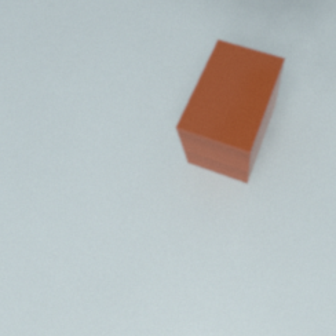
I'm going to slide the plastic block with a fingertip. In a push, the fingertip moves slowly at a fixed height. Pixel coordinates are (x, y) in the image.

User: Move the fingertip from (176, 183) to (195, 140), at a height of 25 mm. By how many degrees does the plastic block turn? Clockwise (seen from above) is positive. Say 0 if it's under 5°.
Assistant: 10
